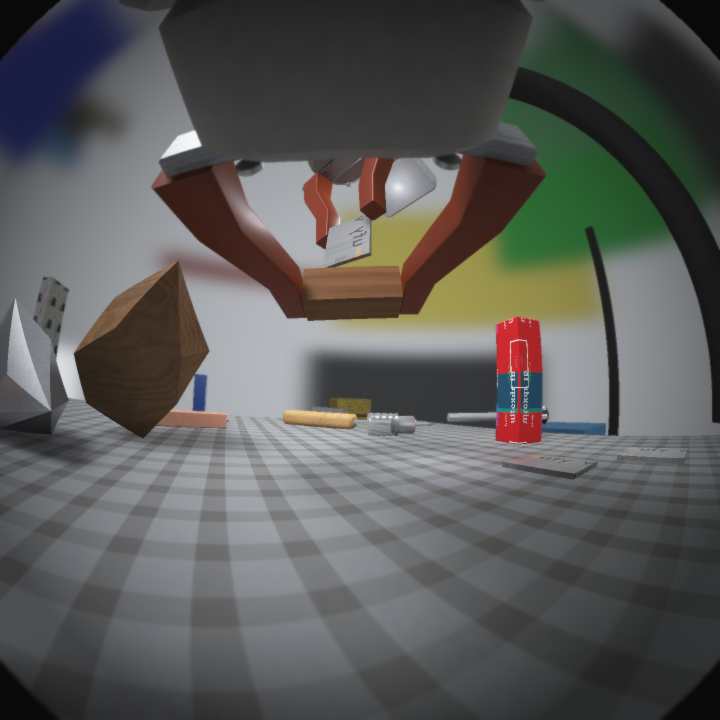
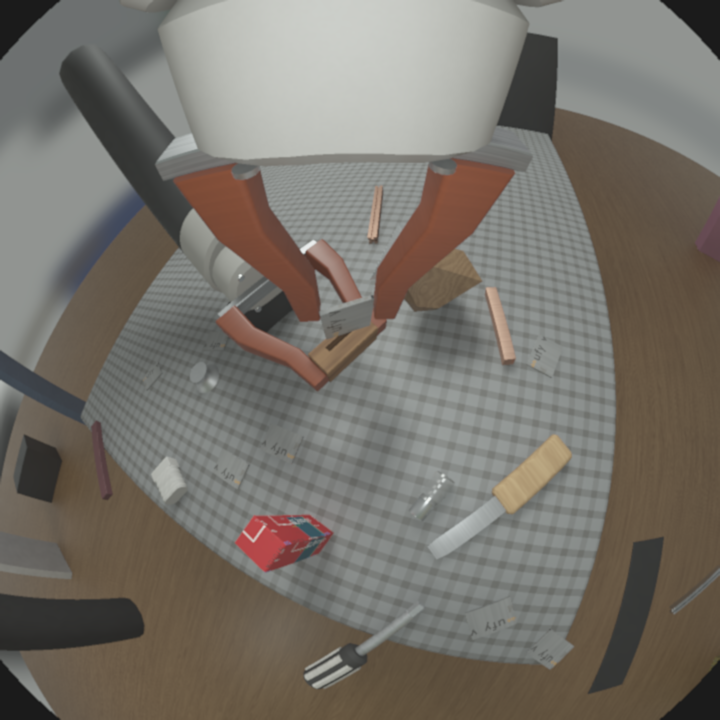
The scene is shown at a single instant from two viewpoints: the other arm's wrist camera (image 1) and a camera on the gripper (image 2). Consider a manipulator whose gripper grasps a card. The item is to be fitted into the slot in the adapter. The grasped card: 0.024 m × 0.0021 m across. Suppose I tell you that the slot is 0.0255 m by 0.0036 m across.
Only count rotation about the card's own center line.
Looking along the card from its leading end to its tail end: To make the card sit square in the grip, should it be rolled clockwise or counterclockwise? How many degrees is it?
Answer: Counterclockwise, 17°
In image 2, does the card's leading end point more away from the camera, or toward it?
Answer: Away
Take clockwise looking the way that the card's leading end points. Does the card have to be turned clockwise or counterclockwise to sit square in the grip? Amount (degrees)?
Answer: Clockwise, 17°
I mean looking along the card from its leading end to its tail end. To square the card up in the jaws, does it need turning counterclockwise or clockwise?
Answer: Counterclockwise
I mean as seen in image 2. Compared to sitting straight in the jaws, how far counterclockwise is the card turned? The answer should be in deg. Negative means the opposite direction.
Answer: 17
